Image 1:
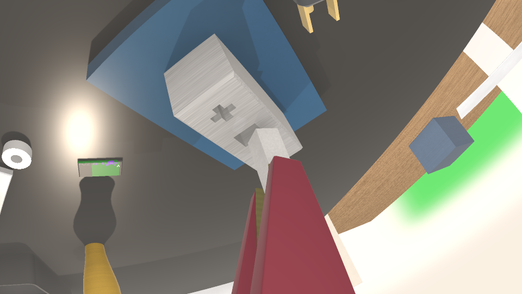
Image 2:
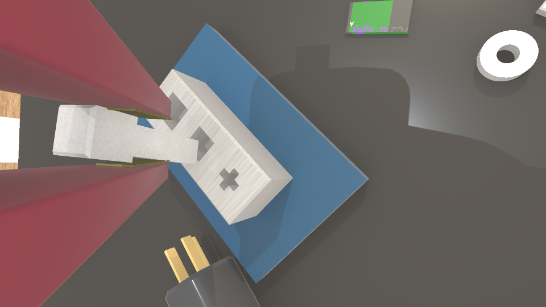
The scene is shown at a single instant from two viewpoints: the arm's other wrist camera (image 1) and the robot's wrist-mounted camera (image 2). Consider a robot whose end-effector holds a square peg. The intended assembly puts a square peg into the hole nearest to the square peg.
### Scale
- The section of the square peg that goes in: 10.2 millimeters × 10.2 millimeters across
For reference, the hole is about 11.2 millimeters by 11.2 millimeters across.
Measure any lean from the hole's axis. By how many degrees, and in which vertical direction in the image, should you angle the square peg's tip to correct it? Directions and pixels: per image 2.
4° up

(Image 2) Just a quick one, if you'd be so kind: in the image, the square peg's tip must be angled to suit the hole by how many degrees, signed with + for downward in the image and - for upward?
-4°

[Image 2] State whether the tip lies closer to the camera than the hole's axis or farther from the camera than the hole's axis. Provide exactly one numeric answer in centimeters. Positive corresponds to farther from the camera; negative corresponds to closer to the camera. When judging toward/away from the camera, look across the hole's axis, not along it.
0.30

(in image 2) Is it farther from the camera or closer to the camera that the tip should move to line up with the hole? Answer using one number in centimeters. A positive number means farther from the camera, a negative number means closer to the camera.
-0.30

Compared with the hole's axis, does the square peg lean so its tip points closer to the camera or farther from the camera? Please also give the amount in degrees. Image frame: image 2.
3° farther

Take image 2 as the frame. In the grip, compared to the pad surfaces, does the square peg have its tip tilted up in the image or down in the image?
down
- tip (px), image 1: (262,135)
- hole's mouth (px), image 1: (250,135)
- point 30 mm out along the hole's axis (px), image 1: (277,193)
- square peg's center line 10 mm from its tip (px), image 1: (269,155)
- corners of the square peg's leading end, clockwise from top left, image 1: (255,128), (277,128), (268,142), (247,143)
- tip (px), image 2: (187,151)
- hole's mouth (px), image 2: (199,143)
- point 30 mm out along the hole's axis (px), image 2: (146,137)
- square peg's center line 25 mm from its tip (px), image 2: (145,143)
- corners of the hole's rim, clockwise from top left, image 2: (199,125), (214,143), (199,161), (184,144)
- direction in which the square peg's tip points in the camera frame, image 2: [0.35, 0.09, 0.93]
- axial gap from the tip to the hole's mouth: 0.38 cm
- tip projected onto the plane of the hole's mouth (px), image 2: (192,152)
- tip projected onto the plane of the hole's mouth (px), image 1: (259,129)
